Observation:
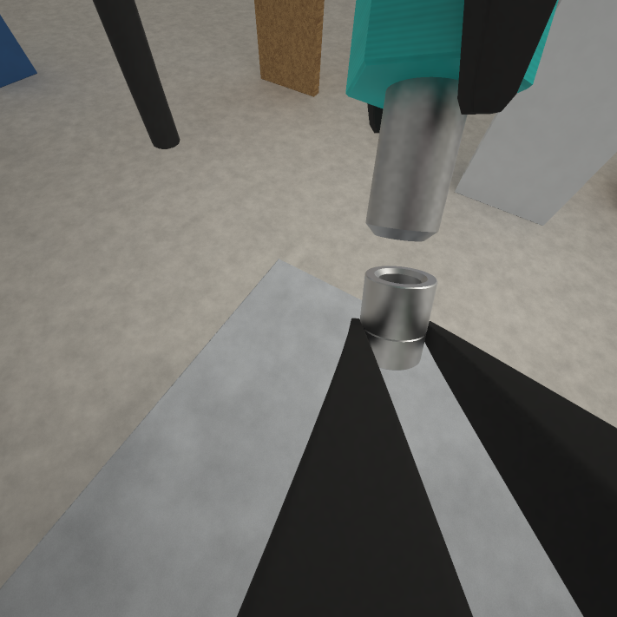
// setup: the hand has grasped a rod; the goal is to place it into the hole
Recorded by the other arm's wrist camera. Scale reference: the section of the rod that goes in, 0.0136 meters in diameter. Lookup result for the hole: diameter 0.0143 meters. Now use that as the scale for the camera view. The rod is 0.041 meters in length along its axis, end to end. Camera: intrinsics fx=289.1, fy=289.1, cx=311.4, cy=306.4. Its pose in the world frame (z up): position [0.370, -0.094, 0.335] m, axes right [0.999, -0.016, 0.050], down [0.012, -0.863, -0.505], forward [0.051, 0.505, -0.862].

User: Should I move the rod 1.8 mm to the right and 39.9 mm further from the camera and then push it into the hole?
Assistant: No. Swing the rod's rear end 2° to the left and 4° nearer to the camera, pivoting on its leading end. Then make that move, and push it straight in.

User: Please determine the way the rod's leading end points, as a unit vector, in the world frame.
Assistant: [-0.06, -0.62, -0.78]

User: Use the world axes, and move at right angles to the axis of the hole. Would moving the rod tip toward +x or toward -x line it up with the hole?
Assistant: +x

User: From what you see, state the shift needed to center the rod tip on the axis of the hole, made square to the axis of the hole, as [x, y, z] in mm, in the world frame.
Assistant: [15.5, 30.1, -21.3]

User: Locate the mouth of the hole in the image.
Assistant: (400, 275)

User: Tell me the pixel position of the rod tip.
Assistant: (398, 237)

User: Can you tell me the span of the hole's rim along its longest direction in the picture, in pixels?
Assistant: 44 px

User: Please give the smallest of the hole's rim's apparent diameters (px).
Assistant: 12 px

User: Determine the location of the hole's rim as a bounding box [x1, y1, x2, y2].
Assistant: [379, 269, 422, 282]

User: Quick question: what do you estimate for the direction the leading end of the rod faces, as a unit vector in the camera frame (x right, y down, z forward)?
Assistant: [-0.09, 0.93, 0.36]

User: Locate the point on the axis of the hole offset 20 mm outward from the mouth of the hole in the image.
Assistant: (410, 214)

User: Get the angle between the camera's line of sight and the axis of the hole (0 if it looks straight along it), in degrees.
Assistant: 73°

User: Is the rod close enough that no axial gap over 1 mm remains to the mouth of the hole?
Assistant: no

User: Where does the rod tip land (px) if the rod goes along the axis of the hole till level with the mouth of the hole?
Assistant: (385, 326)

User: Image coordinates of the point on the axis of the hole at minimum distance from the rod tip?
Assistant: (410, 215)
